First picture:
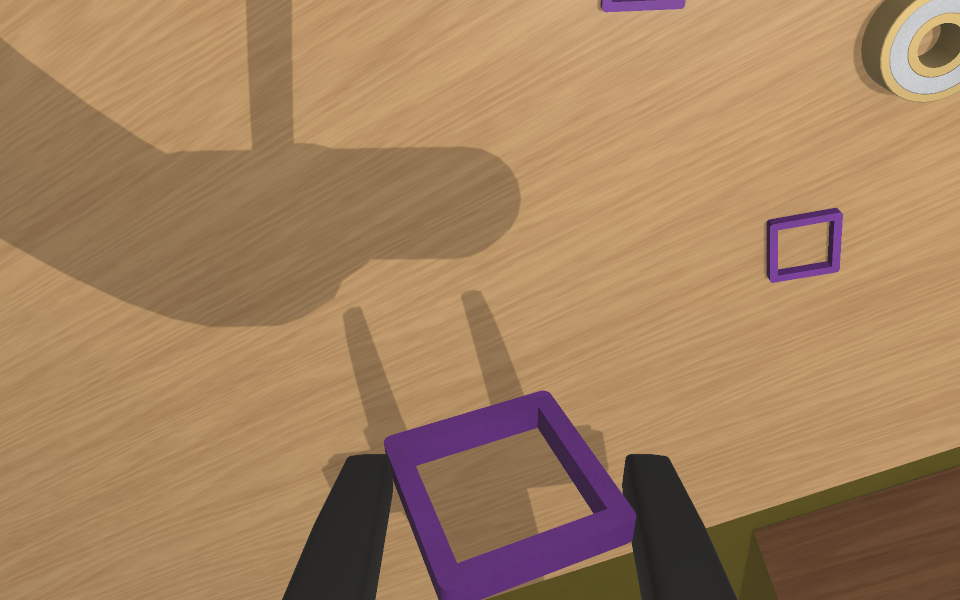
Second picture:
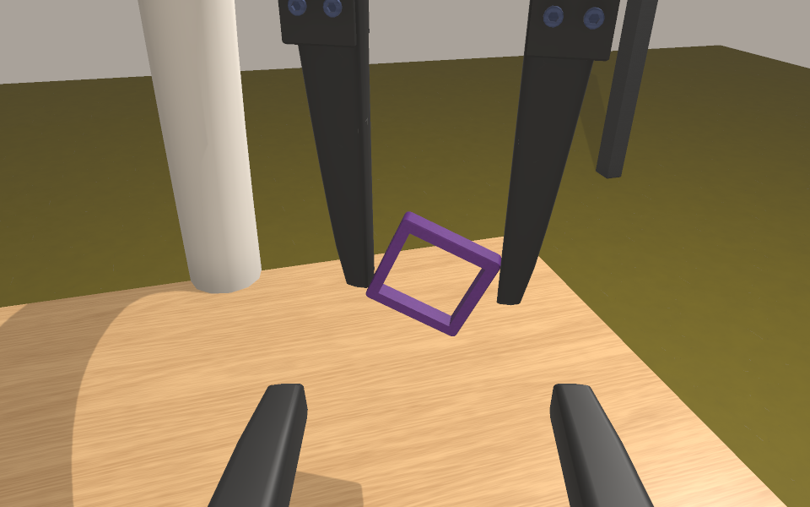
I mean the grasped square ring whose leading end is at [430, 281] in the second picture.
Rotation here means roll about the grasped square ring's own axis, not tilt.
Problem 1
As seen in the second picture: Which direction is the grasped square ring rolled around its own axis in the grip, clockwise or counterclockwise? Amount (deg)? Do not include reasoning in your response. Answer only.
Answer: Clockwise, 23°

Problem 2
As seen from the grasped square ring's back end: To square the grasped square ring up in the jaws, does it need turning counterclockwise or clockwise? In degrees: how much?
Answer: Clockwise, 23°
